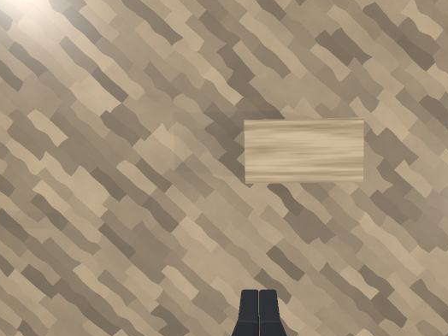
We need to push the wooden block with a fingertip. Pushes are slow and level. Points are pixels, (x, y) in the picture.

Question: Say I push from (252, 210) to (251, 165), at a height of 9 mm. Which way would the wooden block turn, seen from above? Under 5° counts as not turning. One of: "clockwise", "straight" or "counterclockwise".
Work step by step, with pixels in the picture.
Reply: In the picture, it goes mostly up.
The center of mass is at (299, 151).
The push's line passes left of the center of mass.
Pushing up, left of the center of mass, turns it clockwise.
Answer: clockwise
